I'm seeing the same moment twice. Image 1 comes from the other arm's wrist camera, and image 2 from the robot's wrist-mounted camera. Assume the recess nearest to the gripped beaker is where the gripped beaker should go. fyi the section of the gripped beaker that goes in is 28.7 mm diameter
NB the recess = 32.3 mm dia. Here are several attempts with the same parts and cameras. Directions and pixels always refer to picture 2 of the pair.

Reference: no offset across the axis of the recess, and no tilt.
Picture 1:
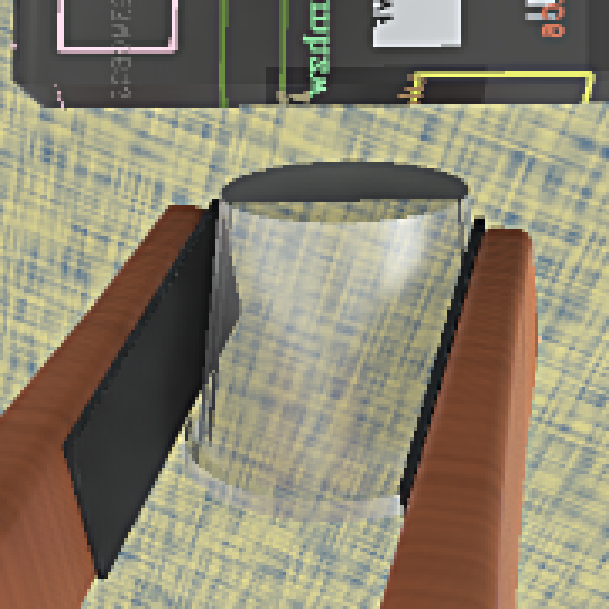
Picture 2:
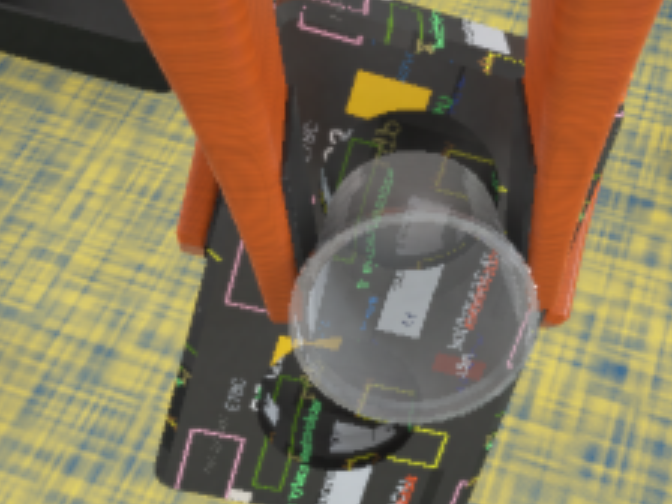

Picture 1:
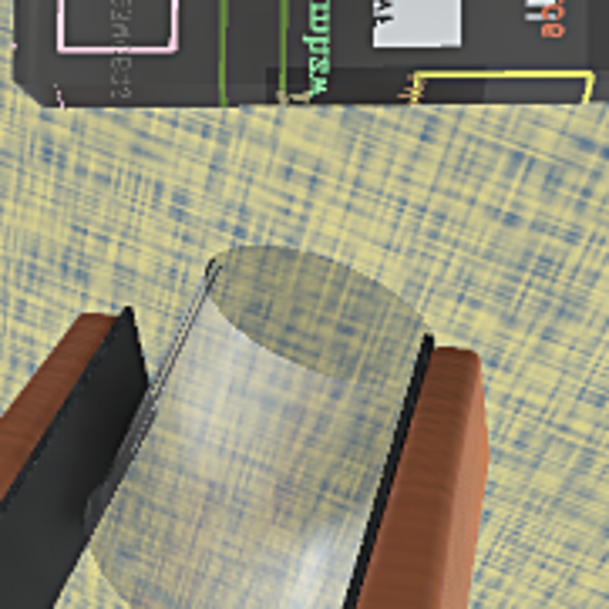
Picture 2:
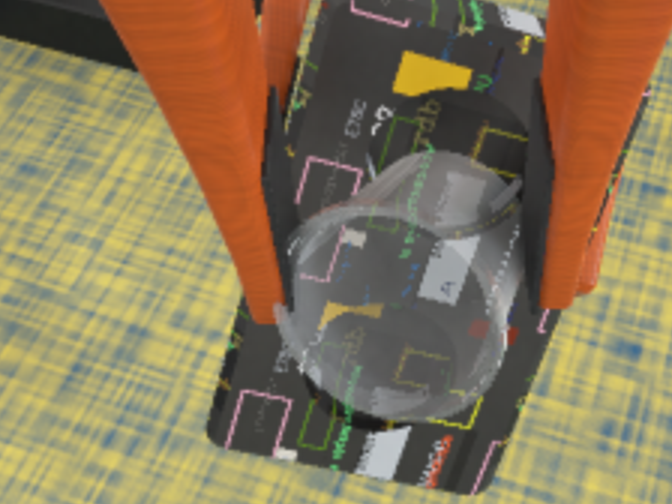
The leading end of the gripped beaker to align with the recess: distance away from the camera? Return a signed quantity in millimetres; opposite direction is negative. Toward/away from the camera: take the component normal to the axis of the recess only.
1.1
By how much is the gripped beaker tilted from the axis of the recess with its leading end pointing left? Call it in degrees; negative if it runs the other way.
-21.0

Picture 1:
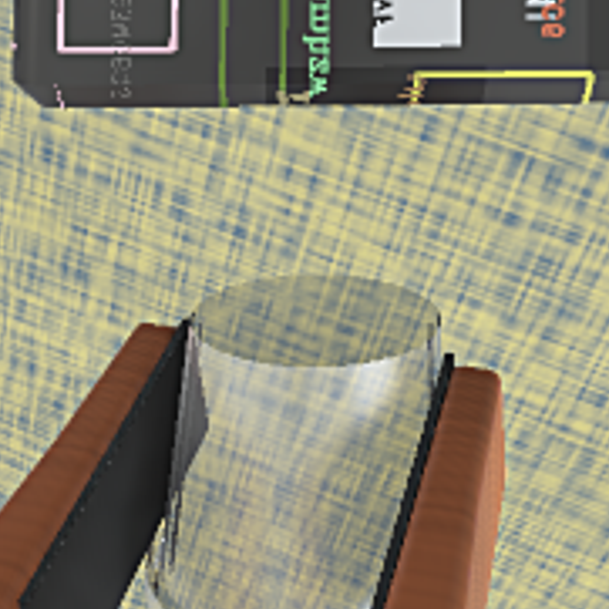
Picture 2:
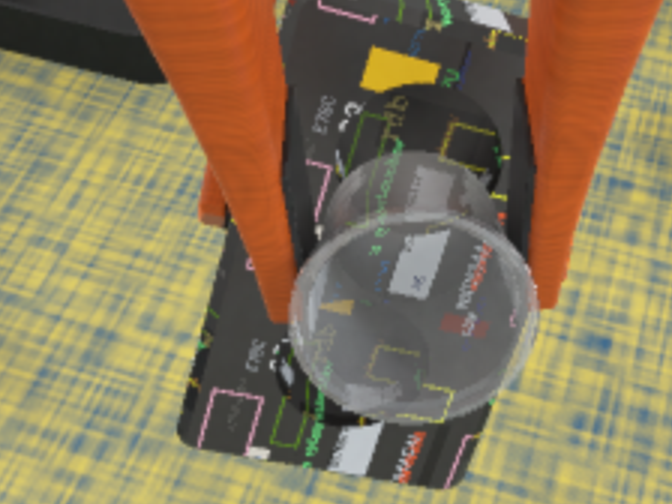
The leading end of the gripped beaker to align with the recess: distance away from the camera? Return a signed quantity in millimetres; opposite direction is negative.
0.8
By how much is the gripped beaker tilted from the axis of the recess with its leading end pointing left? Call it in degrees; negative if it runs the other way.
-2.0

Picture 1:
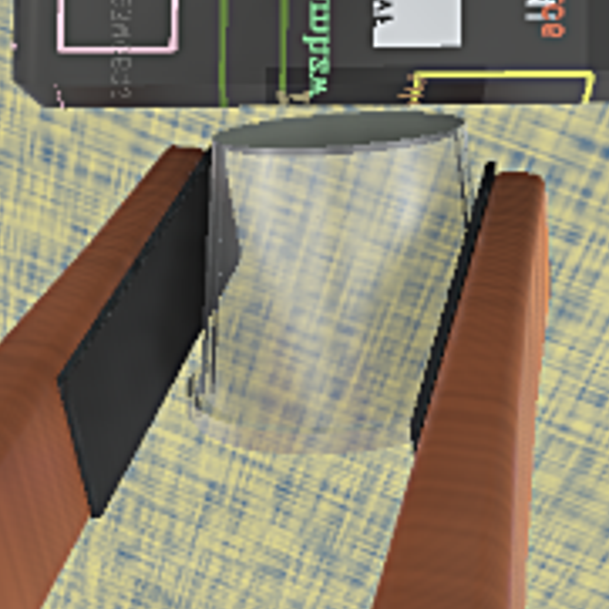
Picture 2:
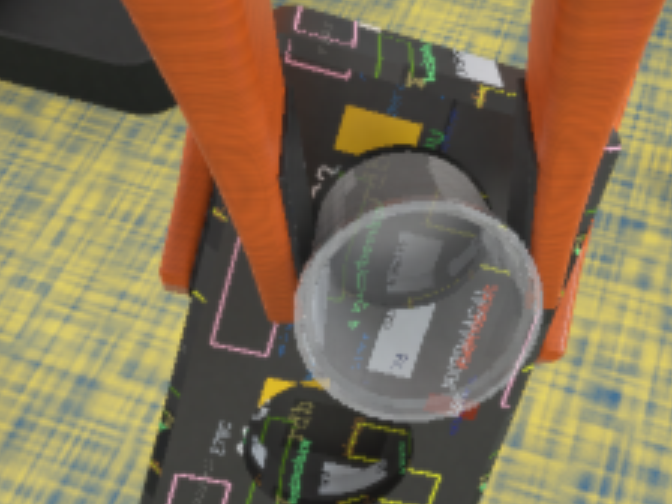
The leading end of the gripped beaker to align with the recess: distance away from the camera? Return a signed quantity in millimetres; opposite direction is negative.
2.9
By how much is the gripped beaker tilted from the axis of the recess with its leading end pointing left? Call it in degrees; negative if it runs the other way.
4.0
